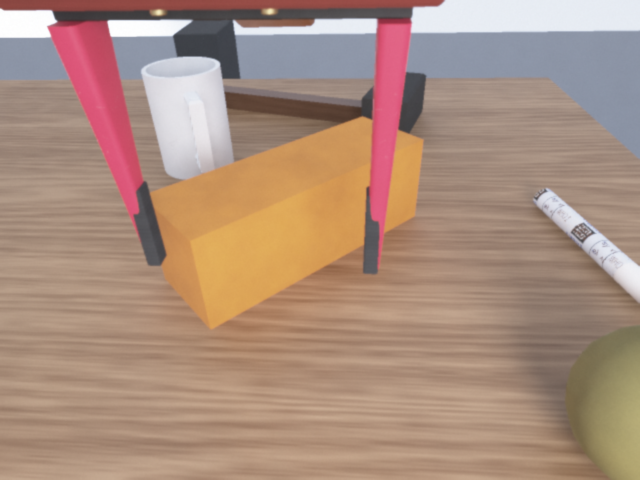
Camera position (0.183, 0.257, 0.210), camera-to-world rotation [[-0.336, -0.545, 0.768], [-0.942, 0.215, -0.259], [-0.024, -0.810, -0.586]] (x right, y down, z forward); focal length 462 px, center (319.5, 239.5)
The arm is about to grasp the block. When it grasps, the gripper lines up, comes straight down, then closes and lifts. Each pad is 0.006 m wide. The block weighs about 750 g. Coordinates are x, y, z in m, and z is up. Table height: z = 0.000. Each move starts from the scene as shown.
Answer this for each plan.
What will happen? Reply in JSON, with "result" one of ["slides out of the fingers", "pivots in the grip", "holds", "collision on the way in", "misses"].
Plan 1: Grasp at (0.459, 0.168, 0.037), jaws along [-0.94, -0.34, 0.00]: {"result": "holds"}
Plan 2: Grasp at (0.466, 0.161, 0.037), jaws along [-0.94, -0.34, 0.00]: {"result": "holds"}
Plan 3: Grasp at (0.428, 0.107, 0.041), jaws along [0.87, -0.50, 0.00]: {"result": "collision on the way in"}
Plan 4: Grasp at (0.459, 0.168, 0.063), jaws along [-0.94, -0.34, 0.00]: {"result": "holds"}
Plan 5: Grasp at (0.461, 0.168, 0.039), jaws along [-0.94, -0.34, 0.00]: {"result": "holds"}
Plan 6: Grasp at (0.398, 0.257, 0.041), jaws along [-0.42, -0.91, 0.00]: {"result": "slides out of the fingers"}
